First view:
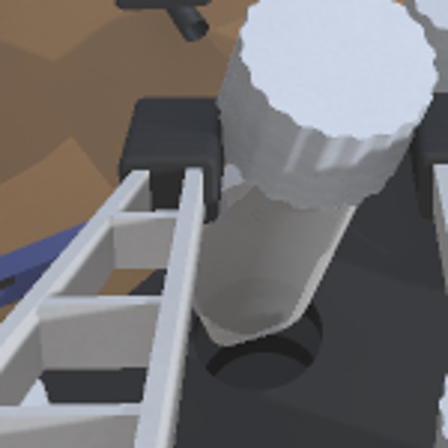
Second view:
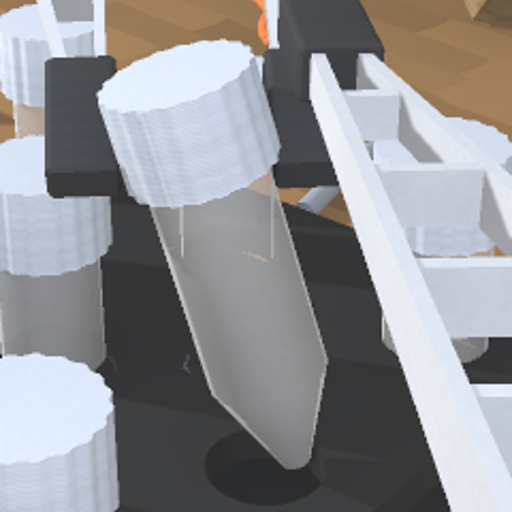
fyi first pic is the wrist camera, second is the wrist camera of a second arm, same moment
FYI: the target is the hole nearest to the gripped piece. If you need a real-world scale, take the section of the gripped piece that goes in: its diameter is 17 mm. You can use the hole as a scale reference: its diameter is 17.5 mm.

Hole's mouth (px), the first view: (257, 332)
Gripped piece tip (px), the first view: (224, 331)
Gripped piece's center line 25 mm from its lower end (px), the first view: (264, 236)
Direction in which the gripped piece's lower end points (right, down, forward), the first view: [-0.25, 0.54, 0.80]
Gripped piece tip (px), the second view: (295, 459)
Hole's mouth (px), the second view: (264, 465)
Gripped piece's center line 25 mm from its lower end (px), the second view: (249, 313)
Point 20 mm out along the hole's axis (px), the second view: (263, 347)
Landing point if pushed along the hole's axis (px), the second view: (295, 463)
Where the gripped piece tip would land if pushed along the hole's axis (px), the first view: (224, 334)
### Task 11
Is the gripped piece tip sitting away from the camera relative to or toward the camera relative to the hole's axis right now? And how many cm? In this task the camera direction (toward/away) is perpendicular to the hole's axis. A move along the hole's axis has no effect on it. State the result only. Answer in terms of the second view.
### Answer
0.06 cm away
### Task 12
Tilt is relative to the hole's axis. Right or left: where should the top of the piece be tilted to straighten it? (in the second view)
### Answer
right
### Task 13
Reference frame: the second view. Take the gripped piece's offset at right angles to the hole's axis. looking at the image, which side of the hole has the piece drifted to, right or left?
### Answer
right
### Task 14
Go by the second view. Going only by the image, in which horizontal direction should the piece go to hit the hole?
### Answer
Leftward
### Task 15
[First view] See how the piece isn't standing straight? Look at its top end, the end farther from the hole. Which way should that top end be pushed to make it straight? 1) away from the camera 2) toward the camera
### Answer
1
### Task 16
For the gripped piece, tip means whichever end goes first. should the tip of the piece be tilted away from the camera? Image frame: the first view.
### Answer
no
